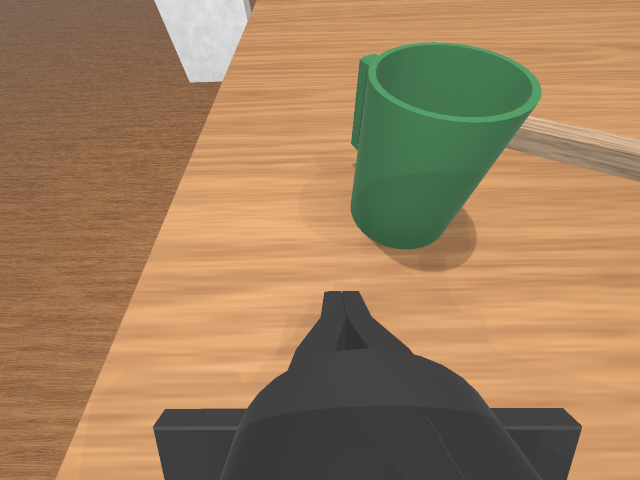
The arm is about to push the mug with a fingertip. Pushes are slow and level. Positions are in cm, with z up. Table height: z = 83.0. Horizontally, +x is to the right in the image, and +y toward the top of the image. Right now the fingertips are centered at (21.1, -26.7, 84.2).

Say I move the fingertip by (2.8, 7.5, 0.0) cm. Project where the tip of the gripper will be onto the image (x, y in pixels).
(375, 206)

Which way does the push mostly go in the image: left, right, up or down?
up

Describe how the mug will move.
It slides, and turns clockwise by about 10° (seen from above).
